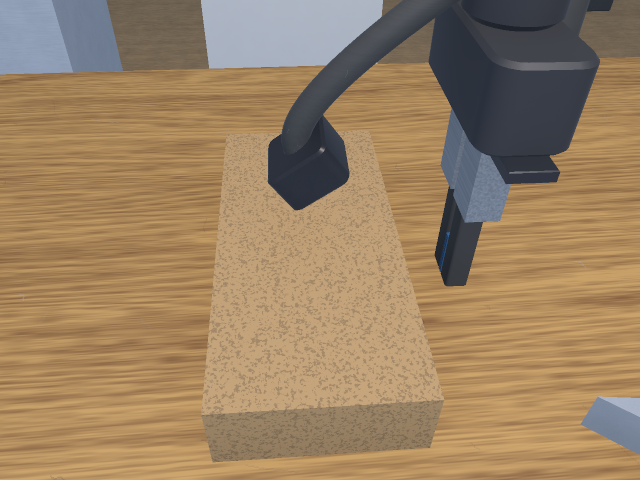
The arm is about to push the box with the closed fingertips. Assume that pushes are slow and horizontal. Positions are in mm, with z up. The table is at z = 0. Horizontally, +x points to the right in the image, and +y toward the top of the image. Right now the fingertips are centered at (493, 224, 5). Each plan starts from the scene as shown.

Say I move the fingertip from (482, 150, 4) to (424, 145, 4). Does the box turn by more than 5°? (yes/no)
yes

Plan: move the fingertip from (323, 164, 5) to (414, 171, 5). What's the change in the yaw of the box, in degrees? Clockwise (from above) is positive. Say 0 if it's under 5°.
-23

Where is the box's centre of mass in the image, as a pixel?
(308, 259)

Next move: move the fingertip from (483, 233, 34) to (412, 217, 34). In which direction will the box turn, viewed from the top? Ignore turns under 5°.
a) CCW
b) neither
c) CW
b

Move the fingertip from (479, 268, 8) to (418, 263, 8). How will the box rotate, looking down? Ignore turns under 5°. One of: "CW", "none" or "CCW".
CCW

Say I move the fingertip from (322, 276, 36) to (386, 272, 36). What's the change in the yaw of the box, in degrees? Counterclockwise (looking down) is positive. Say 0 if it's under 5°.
-15

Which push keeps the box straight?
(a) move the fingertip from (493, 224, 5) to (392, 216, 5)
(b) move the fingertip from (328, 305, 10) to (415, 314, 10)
(a)

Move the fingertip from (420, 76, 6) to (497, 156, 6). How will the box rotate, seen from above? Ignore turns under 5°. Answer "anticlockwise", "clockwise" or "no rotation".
anticlockwise

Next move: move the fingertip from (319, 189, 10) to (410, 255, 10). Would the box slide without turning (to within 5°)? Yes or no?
No

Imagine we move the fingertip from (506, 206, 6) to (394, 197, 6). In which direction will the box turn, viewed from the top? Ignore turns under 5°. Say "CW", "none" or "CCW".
CW
